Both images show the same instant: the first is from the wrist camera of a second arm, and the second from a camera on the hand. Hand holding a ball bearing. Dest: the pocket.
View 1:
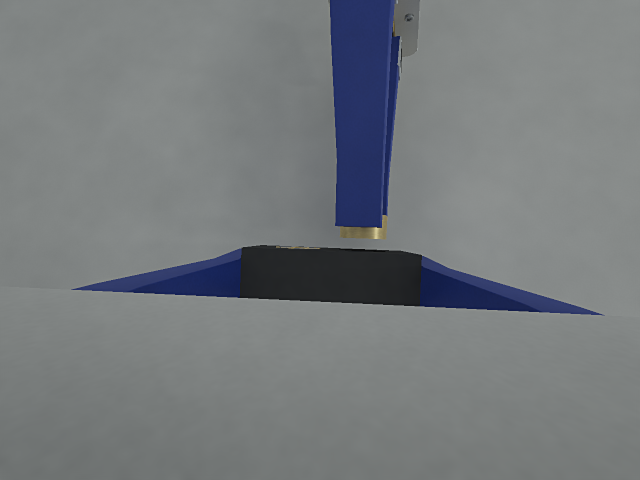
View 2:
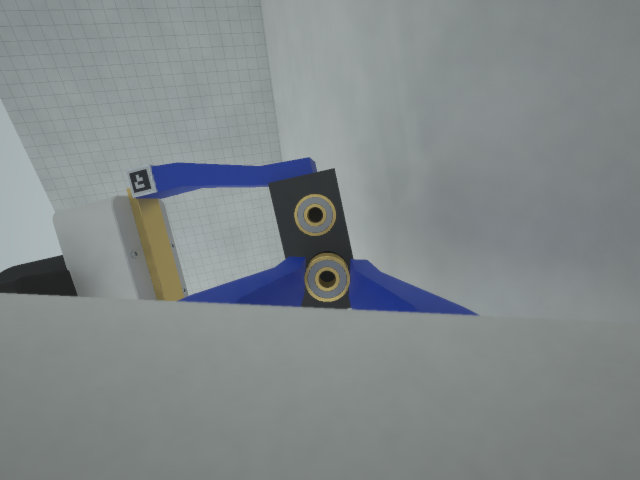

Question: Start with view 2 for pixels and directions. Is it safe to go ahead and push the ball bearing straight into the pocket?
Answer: Yes. It's lined up and straight, so slide it straight in.

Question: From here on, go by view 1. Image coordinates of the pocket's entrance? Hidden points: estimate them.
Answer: x=362, y=250

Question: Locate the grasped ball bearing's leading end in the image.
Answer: x=362, y=238

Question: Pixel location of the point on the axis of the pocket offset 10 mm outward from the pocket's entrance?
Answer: x=363, y=231

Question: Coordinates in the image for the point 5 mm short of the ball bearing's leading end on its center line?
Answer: x=363, y=228

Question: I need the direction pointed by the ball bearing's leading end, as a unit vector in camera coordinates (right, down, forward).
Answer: [-0.04, 1.00, 0.01]

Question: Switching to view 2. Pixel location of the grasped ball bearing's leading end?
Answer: x=327, y=274

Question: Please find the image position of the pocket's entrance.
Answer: x=327, y=271

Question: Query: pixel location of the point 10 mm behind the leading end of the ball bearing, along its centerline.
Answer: x=327, y=278

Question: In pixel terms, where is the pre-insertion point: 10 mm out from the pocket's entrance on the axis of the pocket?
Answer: x=327, y=275

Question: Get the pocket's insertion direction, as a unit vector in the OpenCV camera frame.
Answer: [0.03, -0.10, 0.99]

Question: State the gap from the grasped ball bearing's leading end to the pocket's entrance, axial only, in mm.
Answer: 6.2

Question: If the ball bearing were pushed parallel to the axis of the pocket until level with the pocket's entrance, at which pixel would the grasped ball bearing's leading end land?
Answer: x=327, y=271

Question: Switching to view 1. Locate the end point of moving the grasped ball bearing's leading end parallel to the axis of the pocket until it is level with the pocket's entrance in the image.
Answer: x=362, y=250
